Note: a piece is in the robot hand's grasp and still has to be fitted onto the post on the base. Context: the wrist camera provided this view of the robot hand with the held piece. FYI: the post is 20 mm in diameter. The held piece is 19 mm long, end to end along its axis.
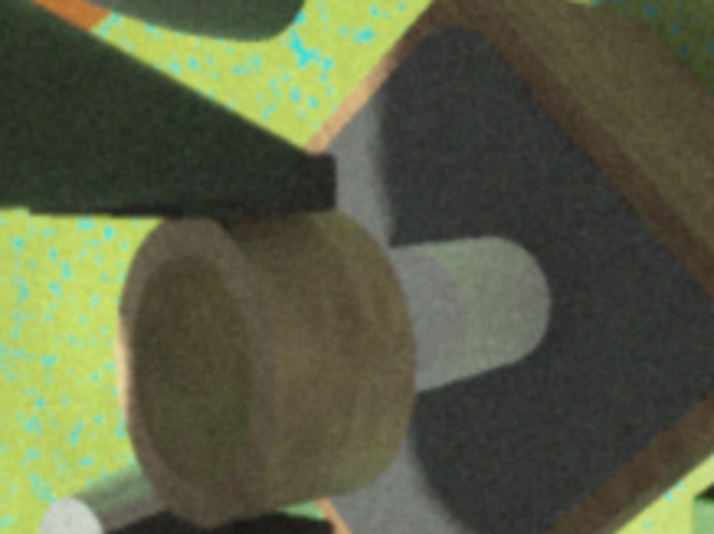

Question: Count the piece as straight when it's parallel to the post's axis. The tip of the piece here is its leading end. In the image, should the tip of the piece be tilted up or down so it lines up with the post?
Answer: up
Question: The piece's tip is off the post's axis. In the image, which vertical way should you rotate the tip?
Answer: Up
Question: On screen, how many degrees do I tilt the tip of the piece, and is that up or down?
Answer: 4°, up
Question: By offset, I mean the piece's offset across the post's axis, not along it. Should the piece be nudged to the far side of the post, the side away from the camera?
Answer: Yes
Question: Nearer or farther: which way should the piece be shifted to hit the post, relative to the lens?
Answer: Farther
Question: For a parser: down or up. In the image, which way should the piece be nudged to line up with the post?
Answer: up
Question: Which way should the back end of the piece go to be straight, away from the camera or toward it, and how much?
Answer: Toward the camera, 16 degrees.
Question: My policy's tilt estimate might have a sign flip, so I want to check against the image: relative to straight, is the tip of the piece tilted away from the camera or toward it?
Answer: The tip is tilted toward the camera.
